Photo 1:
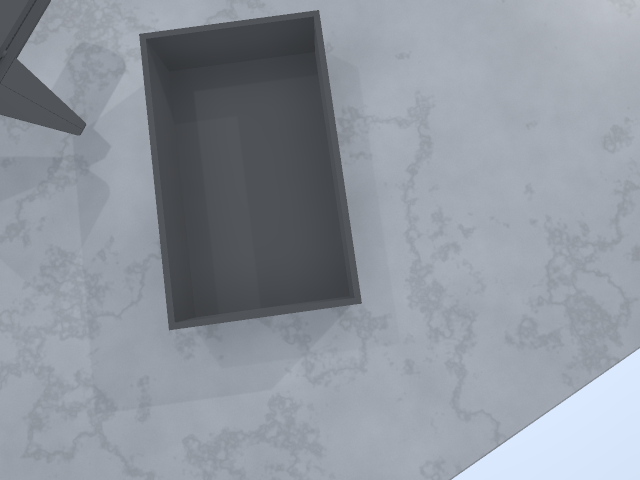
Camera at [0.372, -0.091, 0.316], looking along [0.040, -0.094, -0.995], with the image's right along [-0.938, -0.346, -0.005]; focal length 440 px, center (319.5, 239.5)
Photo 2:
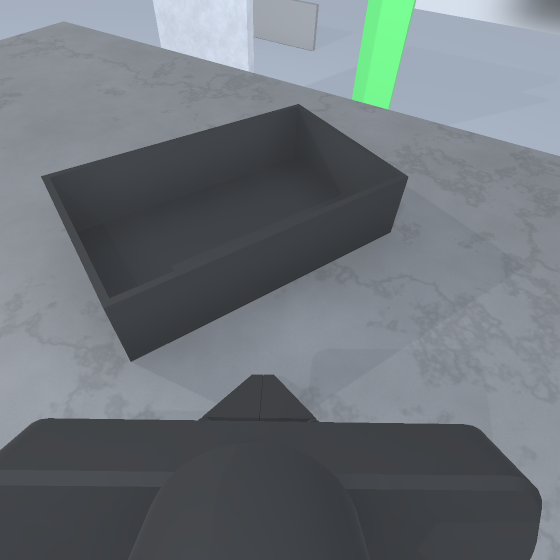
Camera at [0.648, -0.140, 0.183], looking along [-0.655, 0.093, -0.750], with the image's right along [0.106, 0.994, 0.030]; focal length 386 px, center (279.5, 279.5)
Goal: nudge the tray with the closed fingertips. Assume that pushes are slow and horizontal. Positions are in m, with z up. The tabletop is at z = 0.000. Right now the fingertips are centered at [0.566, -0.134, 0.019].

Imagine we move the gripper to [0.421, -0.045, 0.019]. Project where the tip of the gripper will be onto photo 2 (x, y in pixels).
[370, 187]

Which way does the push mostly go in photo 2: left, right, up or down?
up

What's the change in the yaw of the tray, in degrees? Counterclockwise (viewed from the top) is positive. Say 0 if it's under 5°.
13
